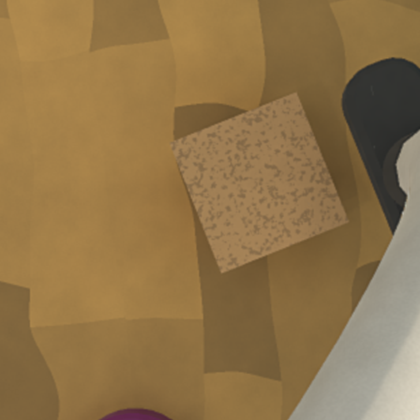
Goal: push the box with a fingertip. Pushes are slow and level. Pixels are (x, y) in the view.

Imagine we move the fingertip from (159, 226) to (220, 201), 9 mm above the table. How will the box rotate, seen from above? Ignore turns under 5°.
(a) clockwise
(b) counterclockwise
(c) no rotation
c
